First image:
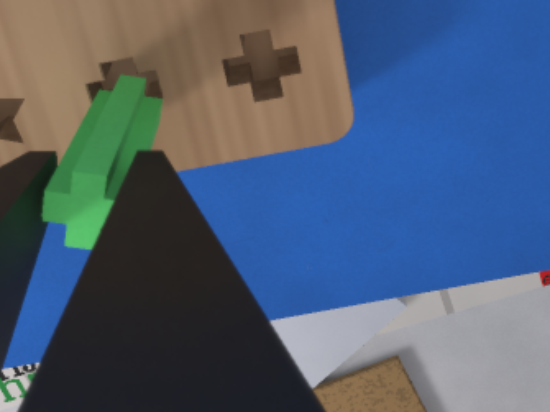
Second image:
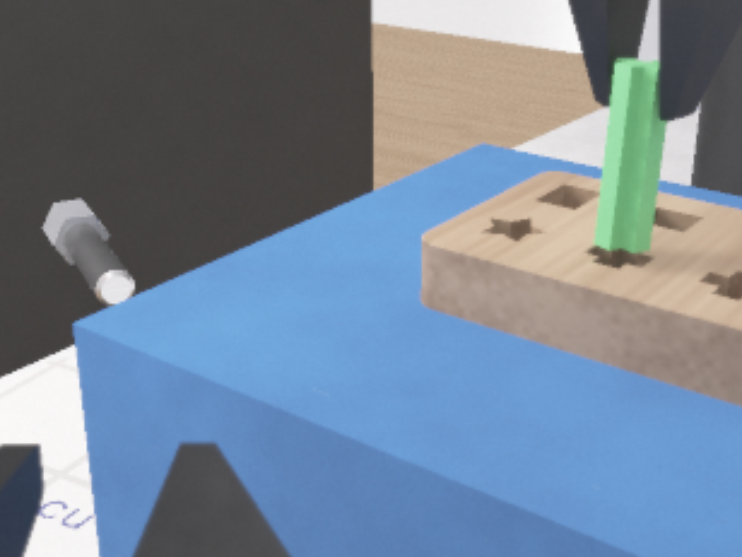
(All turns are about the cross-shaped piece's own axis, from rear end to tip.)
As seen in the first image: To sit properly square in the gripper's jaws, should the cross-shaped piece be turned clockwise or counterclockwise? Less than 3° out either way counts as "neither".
Counterclockwise
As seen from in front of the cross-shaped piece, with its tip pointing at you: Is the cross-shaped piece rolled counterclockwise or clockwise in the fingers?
Counterclockwise
